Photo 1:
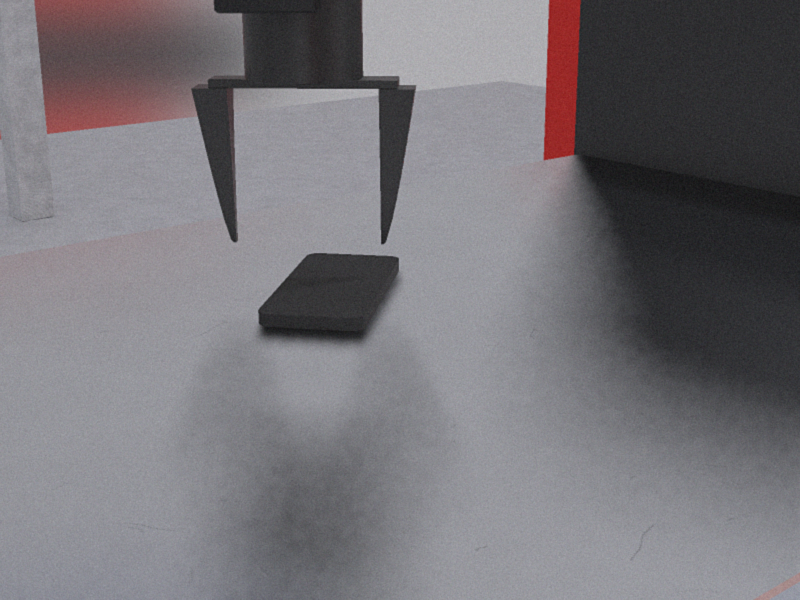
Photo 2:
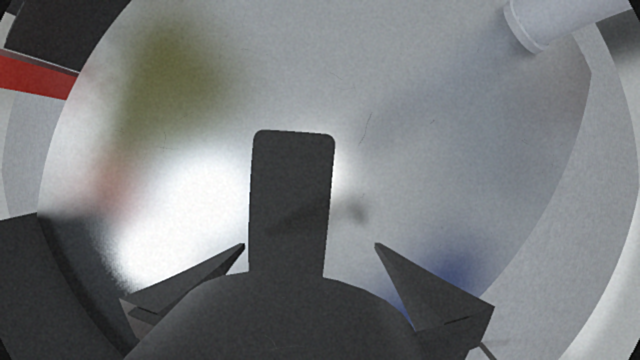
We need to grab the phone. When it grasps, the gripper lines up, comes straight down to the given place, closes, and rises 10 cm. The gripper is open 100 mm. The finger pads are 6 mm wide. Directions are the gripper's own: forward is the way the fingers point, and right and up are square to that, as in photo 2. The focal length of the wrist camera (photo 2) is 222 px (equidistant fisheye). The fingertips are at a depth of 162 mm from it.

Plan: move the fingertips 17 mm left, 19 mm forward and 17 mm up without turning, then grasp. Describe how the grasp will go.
The fingers miss it, and close on air.

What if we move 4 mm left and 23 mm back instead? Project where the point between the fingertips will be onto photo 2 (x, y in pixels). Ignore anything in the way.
(301, 260)

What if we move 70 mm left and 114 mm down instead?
(243, 345)

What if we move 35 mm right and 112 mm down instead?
(349, 348)

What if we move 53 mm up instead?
(307, 177)

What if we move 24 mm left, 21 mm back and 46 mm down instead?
(277, 311)
